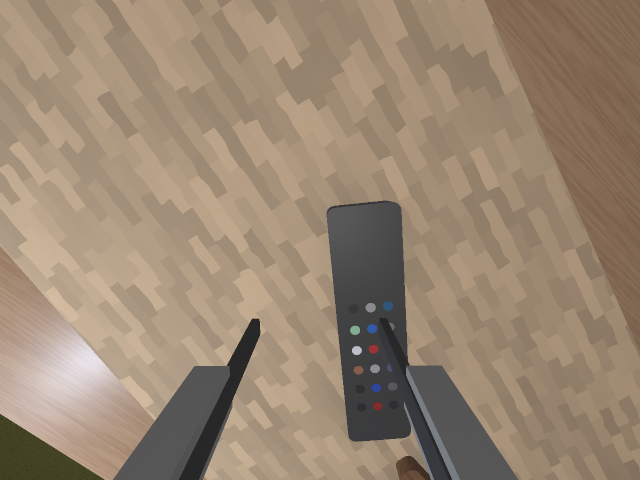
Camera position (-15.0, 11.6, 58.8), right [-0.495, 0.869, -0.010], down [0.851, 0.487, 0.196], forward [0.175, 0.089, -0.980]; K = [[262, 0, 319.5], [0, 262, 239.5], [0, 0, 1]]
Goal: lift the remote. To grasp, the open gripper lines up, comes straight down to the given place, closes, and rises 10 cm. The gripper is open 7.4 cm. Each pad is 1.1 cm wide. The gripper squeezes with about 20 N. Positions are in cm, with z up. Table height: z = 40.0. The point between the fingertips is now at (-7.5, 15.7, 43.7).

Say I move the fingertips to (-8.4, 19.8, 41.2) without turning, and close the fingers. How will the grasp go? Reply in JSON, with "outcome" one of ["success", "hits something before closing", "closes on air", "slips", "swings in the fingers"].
{"outcome": "success"}

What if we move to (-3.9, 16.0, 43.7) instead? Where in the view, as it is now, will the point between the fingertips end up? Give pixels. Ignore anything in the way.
(295, 372)

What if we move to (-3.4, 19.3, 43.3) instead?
(335, 394)

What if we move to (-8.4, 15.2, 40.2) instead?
(320, 290)

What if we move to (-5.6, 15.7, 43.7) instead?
(304, 349)

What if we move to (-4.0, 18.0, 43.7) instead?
(322, 384)

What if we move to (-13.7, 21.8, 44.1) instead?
(459, 294)
